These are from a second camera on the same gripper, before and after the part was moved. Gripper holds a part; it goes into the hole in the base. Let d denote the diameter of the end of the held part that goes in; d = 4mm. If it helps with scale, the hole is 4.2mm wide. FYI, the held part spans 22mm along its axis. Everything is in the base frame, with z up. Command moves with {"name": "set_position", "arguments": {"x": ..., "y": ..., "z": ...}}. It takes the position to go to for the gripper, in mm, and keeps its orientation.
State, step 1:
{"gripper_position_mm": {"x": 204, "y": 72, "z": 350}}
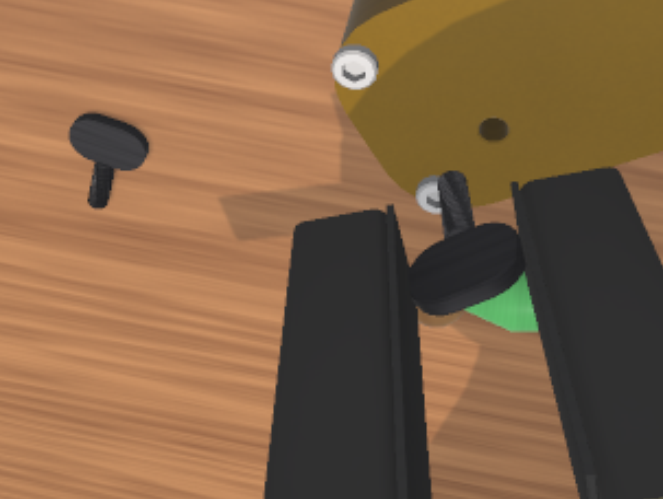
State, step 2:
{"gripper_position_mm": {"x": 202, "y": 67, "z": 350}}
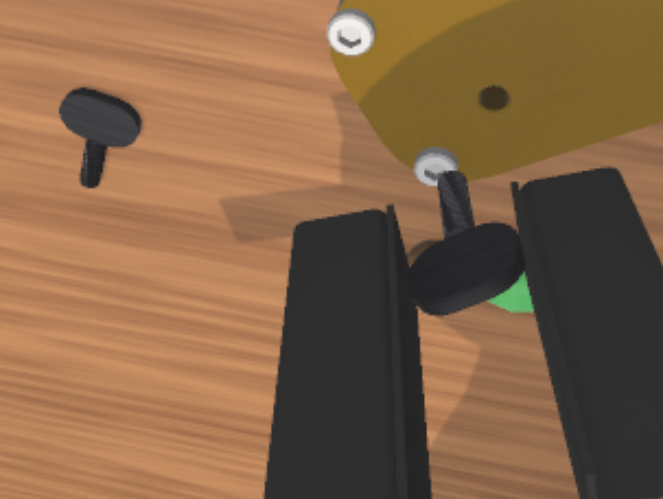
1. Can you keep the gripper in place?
{"name": "set_position", "arguments": {"x": 202, "y": 67, "z": 350}}
